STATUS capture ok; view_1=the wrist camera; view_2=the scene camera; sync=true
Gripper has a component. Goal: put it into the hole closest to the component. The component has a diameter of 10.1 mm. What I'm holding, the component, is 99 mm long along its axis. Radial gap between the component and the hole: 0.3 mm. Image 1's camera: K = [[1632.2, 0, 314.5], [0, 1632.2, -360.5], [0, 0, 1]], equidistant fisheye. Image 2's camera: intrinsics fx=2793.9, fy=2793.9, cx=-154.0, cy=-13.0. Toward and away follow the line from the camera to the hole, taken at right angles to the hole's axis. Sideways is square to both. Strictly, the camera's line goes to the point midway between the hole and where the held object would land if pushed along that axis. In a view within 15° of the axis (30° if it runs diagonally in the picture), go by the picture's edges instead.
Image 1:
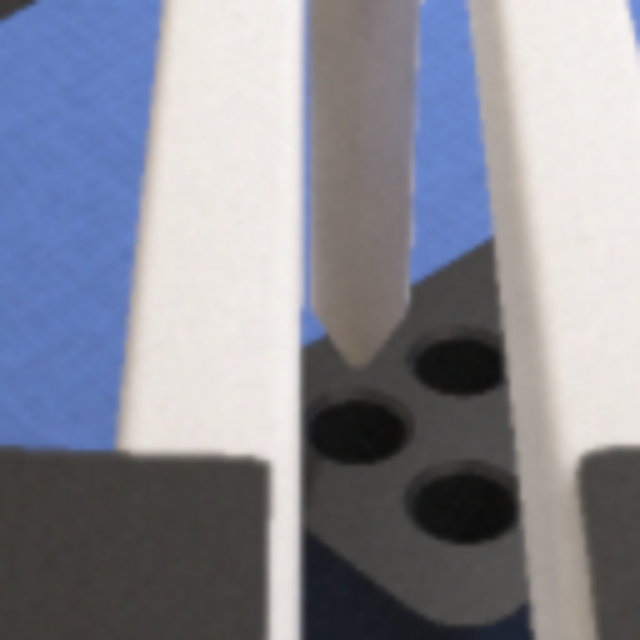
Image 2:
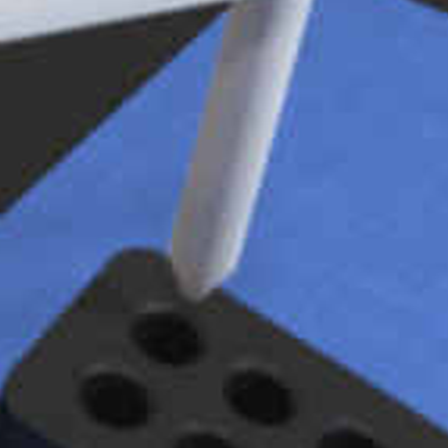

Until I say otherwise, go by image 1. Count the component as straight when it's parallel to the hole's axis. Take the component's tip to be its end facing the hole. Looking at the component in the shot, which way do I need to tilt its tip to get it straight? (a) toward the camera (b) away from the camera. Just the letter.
a
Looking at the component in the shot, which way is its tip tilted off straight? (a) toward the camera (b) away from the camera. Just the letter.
b
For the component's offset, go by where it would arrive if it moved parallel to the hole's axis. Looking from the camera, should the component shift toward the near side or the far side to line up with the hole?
Near side
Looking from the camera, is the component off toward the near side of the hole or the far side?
Far side
